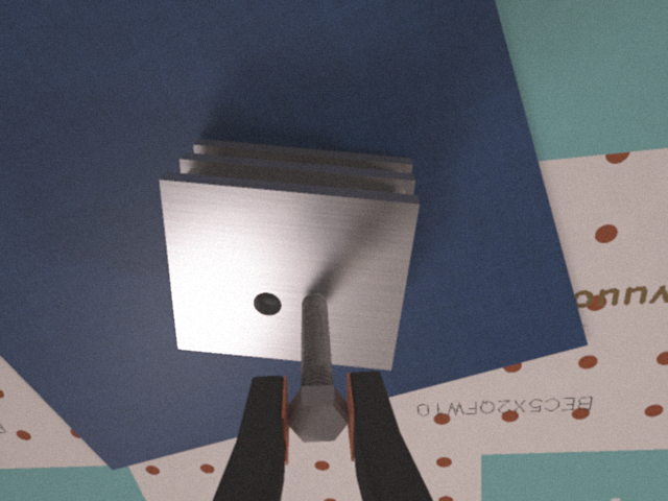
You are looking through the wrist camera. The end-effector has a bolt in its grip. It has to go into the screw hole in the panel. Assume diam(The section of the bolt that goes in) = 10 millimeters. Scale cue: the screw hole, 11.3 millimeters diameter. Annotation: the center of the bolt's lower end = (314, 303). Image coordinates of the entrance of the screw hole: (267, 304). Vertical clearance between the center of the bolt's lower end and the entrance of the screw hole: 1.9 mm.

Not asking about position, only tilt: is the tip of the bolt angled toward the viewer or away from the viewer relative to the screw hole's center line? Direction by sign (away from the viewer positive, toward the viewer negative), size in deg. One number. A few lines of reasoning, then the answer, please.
If it were straight, the bolt would be seen about 37° from end-on
It's seen about 33° from end-on
Its tail end leans 37 - 33 = 4° toward the viewer, so its tip points away from the viewer
Final answer: 4
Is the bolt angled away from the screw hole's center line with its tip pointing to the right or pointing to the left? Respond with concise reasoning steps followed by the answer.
Tip at (314, 303)
50 mm back along its center line: (317, 396)
If it were straight, that would be at (296, 402)
The difference has a component of 18.7 px to the right
At about 3.36 px/mm, that's 18.7 / 3.36 = 5.6 mm
Its tail end leans asin(5.6 / 50) = 6° that way, so its tip points to the left
Final answer: left
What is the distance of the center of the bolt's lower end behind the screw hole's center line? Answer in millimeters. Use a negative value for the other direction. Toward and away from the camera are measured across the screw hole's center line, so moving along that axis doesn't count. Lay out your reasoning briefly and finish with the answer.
Tip at (314, 303), screw hole at (267, 304)
Gap along the axis ≈ 1.9 mm
Pushed straight in, it lands at (314, 300)
Its miss has a component of 14.9 px toward the viewer
Scale that way ≈ 2.06 px/mm
Offset = 14.9 / 2.06 = 7.2 mm
Final answer: -7.2
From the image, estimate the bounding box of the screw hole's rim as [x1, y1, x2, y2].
[253, 292, 281, 315]
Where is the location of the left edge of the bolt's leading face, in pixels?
(302, 301)
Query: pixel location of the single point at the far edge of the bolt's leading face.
(311, 313)
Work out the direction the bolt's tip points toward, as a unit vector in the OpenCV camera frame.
[-0.05, -0.46, 0.89]
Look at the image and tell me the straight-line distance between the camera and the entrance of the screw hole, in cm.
20.1 cm
